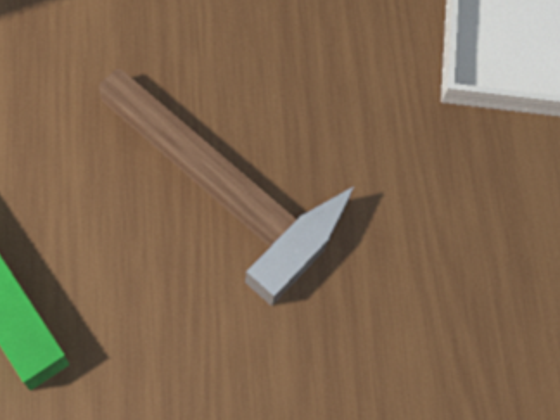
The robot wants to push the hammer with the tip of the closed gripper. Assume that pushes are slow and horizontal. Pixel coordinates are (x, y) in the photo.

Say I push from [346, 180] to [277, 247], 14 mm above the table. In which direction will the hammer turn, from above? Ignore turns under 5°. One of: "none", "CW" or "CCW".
none
